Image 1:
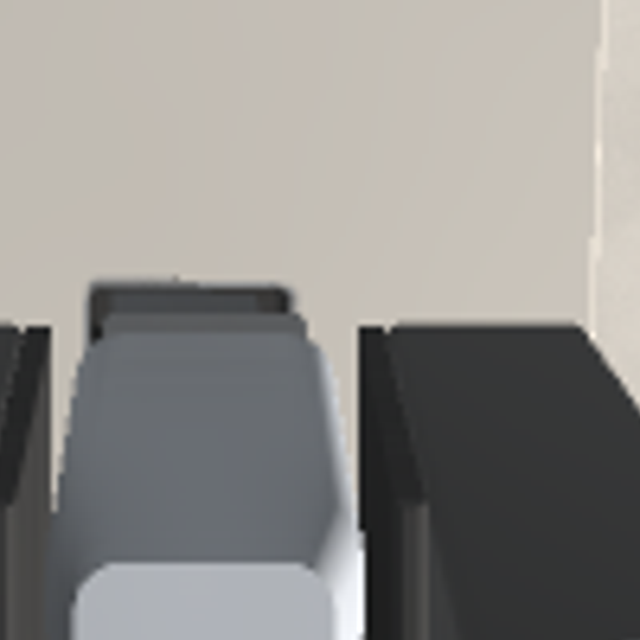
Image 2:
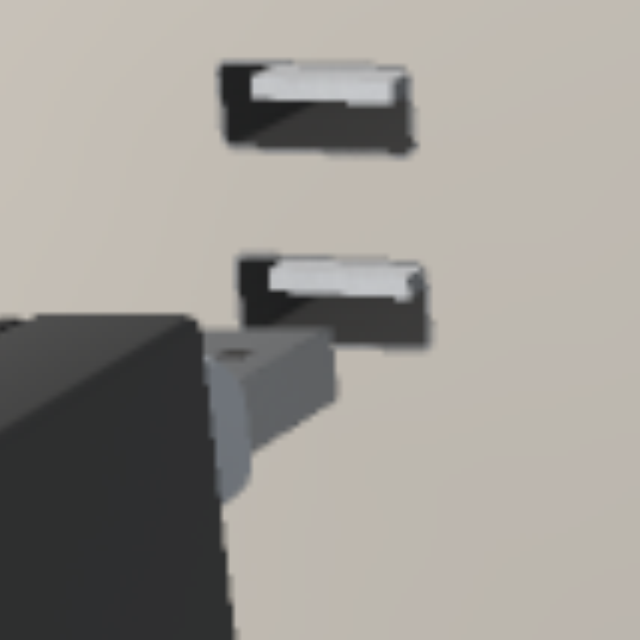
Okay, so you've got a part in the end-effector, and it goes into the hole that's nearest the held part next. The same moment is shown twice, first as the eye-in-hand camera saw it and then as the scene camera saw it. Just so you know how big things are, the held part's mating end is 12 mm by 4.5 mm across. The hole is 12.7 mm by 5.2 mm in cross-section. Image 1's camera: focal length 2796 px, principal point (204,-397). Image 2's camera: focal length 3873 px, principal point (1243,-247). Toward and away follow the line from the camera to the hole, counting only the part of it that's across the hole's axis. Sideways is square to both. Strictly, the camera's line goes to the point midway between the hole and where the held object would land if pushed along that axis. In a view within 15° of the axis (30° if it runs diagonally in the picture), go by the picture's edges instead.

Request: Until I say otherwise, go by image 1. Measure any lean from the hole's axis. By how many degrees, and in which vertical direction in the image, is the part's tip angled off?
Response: 2° up

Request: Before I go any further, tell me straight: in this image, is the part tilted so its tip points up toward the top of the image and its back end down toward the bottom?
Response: Yes

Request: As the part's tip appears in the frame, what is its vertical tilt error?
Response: Tip tilted up

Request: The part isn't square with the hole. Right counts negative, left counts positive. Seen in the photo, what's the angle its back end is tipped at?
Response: 2°

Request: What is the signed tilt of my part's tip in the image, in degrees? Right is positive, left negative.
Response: 2°

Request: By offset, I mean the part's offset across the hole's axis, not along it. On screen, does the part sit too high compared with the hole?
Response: Yes

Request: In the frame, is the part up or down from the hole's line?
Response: It's up from the line in the frame.

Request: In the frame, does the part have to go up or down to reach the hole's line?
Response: It has to go down in the frame.
